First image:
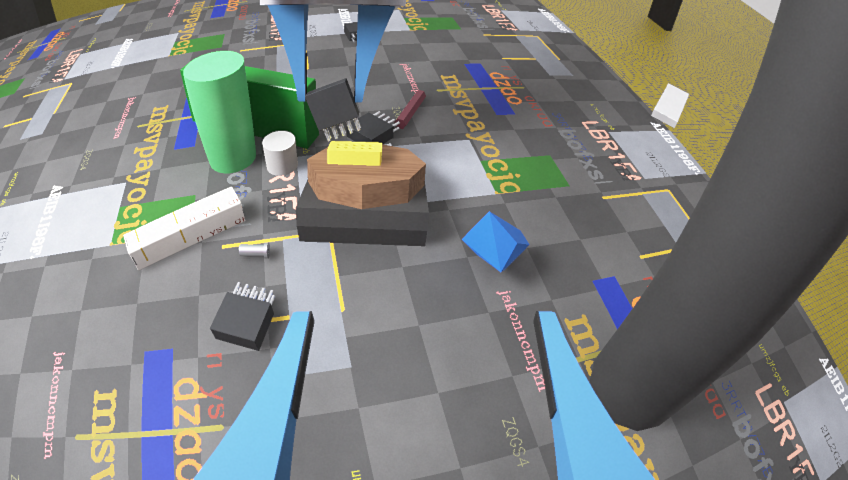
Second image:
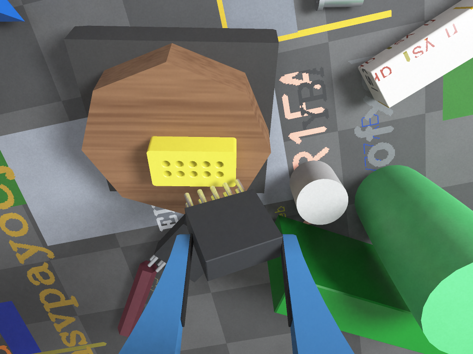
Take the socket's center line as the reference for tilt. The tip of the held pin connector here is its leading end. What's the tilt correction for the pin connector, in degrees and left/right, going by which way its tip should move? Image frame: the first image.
21° left
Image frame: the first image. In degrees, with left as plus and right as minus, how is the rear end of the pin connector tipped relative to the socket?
+21°
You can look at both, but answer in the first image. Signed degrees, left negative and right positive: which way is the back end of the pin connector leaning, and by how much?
-21°
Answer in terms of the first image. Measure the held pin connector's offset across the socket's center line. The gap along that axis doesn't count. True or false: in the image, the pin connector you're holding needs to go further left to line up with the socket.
False
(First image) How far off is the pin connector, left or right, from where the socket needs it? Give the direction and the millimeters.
7.0 mm left
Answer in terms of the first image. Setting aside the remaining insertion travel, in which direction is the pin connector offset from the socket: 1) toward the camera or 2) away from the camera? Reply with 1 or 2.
2
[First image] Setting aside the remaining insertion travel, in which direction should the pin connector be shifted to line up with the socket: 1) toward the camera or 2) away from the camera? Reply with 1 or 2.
1
